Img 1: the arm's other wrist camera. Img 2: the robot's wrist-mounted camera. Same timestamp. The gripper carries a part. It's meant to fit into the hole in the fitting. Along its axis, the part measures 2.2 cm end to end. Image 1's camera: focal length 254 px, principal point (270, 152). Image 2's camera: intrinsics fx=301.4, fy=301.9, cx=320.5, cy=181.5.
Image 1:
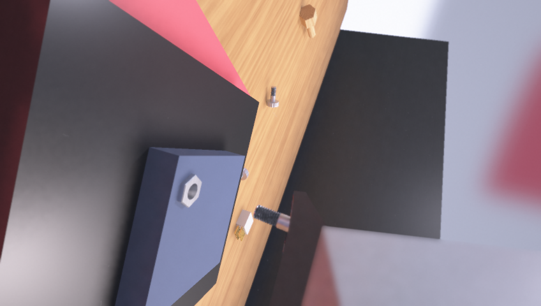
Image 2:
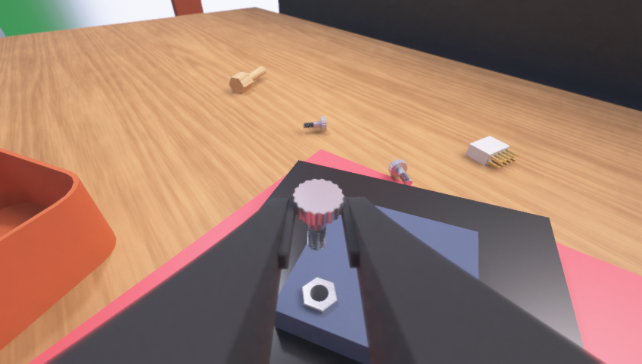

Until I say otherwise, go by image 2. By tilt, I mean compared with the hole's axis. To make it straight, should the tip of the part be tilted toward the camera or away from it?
The tip should be tilted 2.4° toward the camera.

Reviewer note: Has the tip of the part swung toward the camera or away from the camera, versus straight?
The tip has swung 2.4° away from the camera.

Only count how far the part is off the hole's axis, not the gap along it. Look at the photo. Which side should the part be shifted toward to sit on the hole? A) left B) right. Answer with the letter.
B

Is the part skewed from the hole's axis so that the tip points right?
no

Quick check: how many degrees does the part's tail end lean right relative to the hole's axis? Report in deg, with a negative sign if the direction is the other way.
2.5
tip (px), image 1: (256, 211)
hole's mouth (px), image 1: (192, 191)
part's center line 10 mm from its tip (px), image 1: (279, 220)
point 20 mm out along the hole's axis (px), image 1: (233, 205)
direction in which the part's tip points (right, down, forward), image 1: [-0.92, -0.29, 0.27]
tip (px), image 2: (316, 243)
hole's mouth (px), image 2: (319, 292)
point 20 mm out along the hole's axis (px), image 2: (318, 261)
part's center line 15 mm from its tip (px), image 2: (317, 212)
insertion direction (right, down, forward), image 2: [0.00, 0.78, 0.62]
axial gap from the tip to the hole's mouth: 30.1 mm
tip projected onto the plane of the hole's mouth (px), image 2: (317, 293)
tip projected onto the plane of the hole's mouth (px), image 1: (192, 190)

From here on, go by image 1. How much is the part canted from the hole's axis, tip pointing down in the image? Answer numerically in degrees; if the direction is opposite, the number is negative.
-3.4

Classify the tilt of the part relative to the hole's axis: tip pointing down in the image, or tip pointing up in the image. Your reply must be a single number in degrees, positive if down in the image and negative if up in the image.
-3.4
